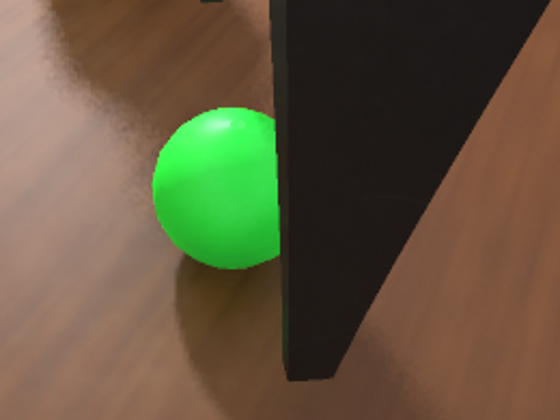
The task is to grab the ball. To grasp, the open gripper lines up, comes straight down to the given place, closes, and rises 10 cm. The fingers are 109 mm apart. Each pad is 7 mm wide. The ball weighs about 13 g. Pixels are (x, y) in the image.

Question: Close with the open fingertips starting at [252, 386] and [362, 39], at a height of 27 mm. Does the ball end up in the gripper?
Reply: No
